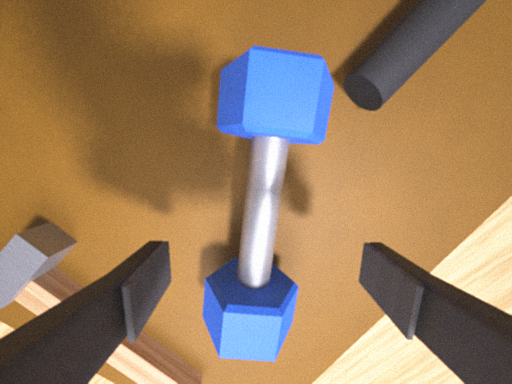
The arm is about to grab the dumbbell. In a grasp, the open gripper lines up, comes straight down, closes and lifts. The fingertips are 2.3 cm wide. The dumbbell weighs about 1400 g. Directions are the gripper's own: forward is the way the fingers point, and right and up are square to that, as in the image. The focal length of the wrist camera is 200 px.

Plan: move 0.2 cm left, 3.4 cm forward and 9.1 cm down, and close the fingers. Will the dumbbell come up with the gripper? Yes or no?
No

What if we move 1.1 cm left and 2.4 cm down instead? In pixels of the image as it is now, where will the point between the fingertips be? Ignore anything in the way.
(246, 301)

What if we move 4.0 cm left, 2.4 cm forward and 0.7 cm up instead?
(201, 230)

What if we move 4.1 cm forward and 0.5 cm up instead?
(262, 225)

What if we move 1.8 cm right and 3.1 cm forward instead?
(289, 237)
